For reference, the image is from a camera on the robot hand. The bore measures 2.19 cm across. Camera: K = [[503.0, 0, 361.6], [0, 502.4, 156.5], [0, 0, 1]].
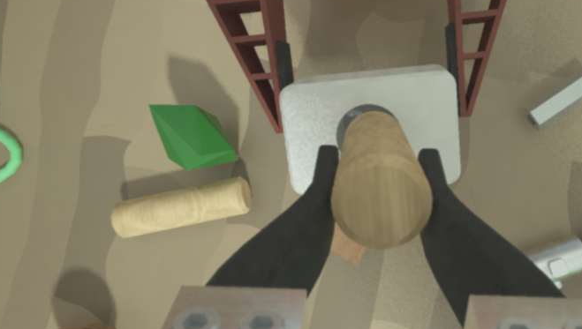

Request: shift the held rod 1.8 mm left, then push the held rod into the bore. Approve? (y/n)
No. Swing the held rod's back end 4 deg left and 3 deg down in the image, pivoting on its tip. Then make that move, and push it straight in.
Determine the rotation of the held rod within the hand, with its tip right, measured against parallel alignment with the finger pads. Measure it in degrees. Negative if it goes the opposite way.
0
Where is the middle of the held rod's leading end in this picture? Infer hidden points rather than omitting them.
[374, 140]
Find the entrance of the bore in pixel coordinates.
[369, 137]
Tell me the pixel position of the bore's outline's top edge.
[369, 104]
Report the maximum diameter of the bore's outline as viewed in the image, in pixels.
66 px
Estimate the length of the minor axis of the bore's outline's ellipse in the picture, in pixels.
64 px
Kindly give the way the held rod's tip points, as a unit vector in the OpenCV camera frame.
[0.00, -0.21, 0.98]
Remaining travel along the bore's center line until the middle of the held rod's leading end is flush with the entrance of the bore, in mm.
Can't tell exactly from nearly end-on: about 0 to 6 mm. A look from the side would help.
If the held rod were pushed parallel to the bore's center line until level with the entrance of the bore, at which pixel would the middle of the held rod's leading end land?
[374, 139]
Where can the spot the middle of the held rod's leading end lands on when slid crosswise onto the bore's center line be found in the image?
[369, 137]
